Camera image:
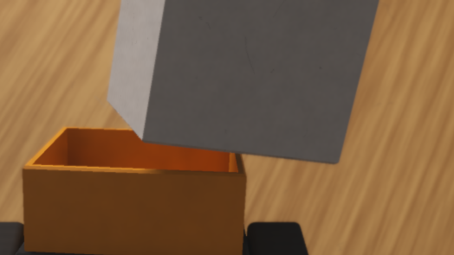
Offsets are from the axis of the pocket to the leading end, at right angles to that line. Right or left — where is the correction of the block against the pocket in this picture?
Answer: Left

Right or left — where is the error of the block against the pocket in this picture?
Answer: Right

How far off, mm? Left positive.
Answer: -12 mm

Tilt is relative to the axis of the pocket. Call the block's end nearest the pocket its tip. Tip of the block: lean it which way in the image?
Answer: Right

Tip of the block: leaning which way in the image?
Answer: Left

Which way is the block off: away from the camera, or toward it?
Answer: toward

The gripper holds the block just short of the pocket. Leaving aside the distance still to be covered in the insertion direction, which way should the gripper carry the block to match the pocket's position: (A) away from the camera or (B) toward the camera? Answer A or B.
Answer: A

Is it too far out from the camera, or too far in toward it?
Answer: Too far in toward the camera, 6 mm.
